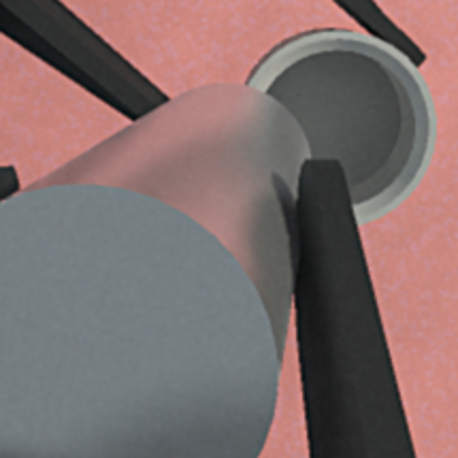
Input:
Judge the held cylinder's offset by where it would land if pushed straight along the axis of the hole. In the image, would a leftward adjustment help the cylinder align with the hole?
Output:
No
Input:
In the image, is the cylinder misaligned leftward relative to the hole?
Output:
Yes
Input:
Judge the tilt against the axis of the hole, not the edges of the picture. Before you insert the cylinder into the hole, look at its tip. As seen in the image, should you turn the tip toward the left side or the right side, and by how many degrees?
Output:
The left side, 4.4 degrees
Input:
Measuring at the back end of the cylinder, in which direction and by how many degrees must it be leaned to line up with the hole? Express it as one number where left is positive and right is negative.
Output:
-4.4°
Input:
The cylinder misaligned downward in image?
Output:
Yes
